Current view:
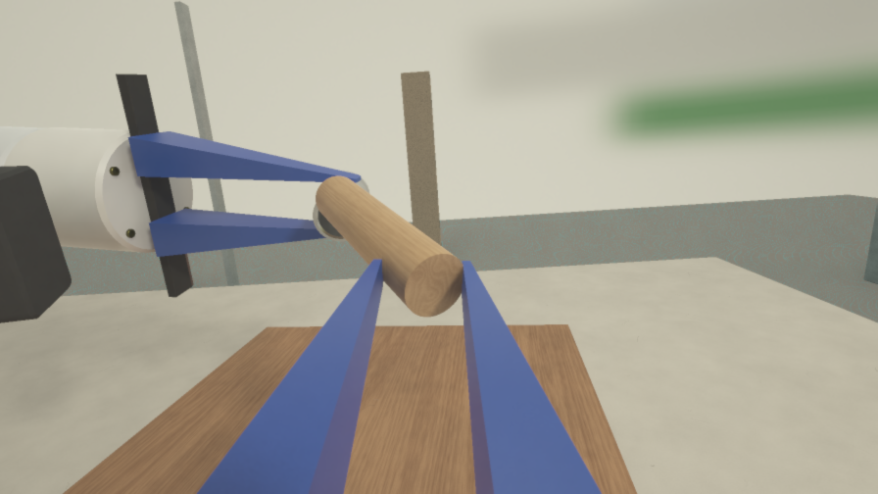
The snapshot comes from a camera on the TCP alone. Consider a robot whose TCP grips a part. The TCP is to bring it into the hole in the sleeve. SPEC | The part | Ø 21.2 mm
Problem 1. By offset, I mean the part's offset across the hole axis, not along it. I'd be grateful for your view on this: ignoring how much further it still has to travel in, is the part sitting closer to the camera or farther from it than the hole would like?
closer
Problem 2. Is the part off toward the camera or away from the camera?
toward the camera
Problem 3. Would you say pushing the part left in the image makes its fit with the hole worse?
Yes
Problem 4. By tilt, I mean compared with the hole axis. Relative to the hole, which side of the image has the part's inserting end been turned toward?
Left
